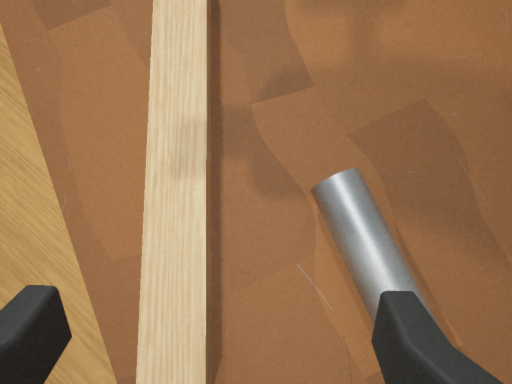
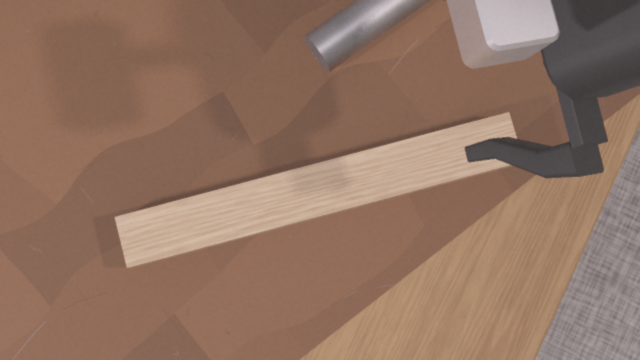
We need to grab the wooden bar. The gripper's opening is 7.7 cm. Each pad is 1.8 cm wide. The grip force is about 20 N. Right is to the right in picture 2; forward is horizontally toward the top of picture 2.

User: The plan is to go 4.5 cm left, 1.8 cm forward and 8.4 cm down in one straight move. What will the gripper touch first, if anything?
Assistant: The solid steel rod
